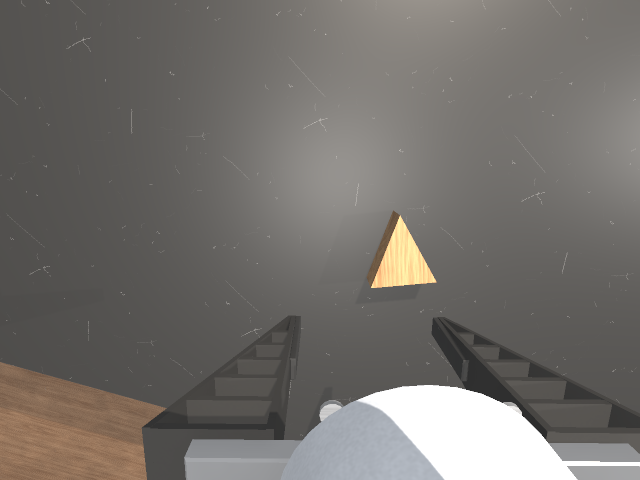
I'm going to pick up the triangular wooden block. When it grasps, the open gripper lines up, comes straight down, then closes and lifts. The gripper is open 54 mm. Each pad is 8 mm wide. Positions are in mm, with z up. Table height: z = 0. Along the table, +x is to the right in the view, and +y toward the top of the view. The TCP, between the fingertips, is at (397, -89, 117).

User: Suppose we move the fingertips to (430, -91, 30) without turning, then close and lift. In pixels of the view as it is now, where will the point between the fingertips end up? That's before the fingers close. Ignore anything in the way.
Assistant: (402, 268)

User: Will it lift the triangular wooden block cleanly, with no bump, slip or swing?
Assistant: No

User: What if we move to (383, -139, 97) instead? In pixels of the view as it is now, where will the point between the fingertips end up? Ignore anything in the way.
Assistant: (331, 401)

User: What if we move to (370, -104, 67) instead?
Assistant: (305, 311)
